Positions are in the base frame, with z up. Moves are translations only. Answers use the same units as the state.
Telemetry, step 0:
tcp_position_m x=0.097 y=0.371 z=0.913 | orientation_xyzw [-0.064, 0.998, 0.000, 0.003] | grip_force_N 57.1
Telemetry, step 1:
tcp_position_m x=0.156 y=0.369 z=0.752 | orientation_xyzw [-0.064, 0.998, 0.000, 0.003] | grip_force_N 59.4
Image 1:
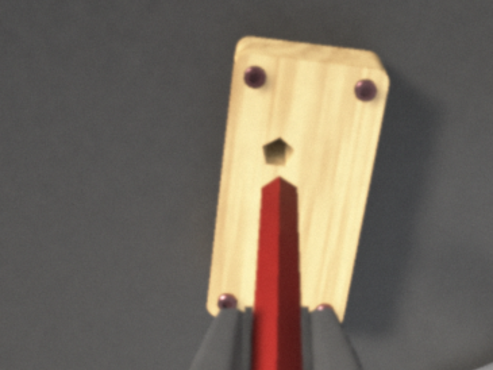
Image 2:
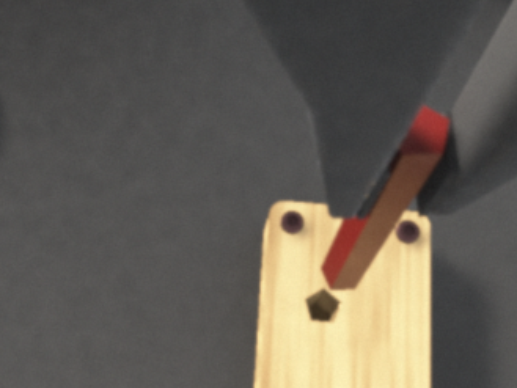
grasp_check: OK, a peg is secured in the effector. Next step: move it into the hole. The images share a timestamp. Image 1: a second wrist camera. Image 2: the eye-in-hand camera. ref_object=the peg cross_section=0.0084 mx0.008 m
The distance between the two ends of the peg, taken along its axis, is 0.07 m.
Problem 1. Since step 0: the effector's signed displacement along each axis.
x=0.059 y=-0.002 z=-0.161

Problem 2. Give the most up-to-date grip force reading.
59.4 N
